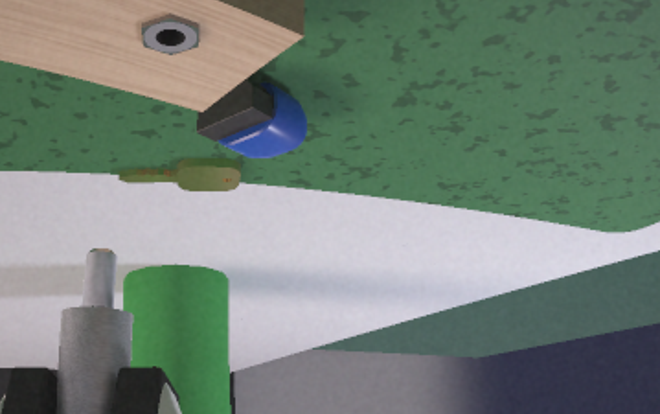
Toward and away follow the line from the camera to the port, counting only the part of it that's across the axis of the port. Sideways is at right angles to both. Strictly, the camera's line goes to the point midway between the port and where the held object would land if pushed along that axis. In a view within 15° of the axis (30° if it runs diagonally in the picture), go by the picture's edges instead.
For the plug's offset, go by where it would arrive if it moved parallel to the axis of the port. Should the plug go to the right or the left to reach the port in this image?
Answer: The right
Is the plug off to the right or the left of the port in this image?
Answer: The left
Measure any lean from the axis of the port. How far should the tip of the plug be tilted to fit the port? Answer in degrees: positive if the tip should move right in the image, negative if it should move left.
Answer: -2.5°
